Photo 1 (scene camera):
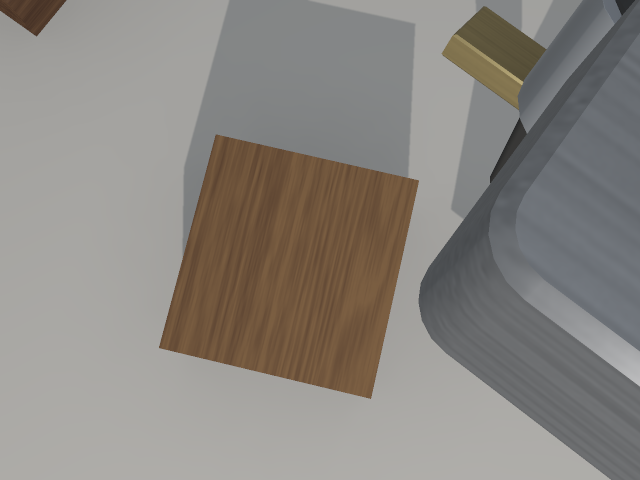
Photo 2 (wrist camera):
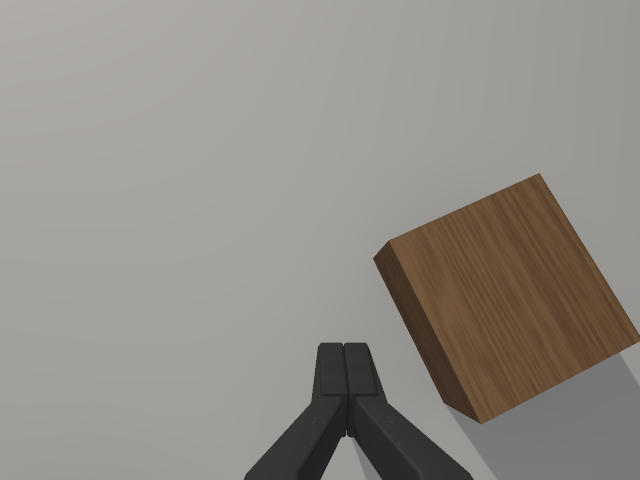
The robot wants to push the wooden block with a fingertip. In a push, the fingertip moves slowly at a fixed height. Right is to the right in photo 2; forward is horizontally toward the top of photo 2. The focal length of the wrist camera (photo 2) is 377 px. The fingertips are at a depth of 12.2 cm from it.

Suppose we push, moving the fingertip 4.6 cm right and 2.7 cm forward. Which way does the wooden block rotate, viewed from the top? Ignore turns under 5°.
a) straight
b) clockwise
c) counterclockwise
b

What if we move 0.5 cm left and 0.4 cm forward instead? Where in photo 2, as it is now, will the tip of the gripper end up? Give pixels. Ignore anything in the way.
(326, 348)
